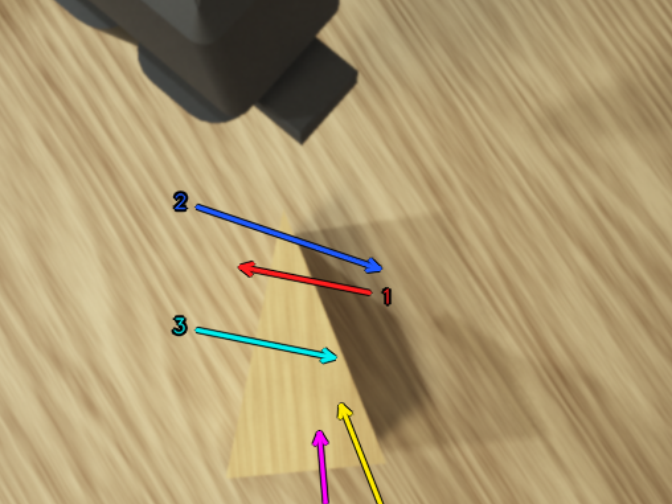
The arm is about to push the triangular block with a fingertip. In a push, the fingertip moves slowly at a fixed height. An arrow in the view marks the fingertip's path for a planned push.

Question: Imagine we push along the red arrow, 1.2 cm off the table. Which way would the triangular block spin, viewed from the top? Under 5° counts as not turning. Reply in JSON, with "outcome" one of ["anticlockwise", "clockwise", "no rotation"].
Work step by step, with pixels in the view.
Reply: The push goes from (369, 292) to (241, 267).
In the view, it goes mostly left.
The center of mass is at (301, 378).
The push's line passes above the center of mass.
Pushing left, above the center of mass, turns it counterclockwise.
Answer: {"outcome": "anticlockwise"}
